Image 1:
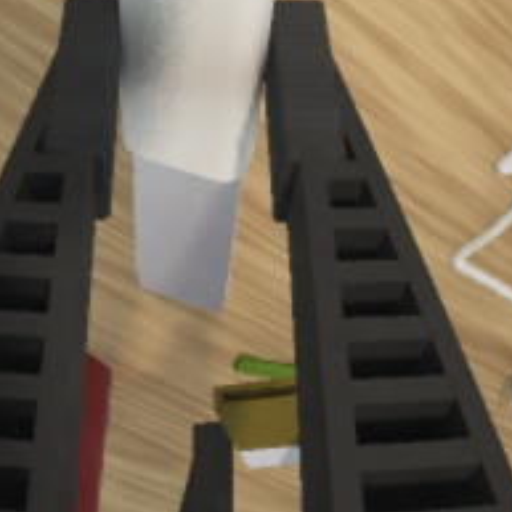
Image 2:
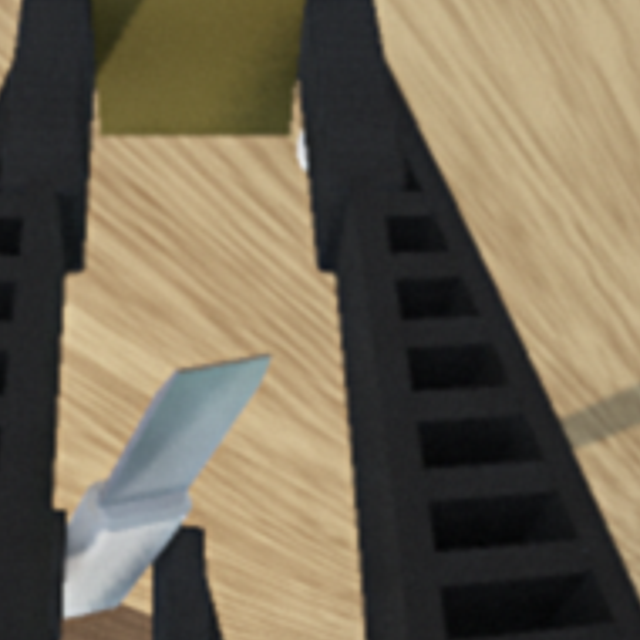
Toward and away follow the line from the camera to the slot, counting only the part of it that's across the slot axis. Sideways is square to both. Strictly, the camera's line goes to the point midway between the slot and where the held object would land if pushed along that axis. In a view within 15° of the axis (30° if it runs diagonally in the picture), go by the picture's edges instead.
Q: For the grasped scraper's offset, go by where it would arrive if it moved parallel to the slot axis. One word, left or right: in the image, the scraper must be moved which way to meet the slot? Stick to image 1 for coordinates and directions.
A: right

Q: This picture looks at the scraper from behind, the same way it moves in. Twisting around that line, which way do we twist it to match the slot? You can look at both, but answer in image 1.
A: Counterclockwise.

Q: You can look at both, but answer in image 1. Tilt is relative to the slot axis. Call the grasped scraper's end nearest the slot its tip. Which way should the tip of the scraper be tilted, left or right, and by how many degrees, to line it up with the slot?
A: Right, 15 degrees

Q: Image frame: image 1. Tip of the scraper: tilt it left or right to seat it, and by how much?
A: Right by 15°

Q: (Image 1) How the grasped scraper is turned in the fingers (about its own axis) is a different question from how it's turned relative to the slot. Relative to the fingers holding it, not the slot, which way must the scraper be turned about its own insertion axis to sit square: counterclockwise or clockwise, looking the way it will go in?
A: Counterclockwise

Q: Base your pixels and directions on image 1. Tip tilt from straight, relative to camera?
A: 8° away from the camera.
